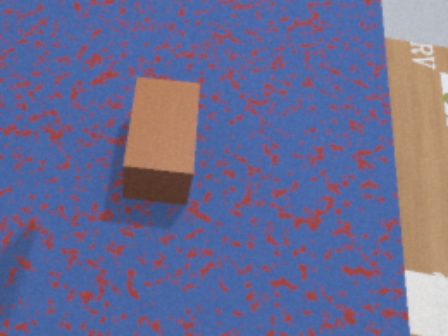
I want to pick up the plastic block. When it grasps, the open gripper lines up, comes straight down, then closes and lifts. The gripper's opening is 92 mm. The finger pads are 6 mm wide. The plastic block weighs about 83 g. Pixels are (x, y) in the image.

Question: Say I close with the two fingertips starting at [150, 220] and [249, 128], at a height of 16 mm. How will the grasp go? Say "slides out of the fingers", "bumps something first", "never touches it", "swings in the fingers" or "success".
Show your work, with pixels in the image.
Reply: Way in: clear.
The fingers overlap it by 18 mm from their tips.
They meet a corner or a slope.
That's too steep for friction to hold.
Answer: slides out of the fingers
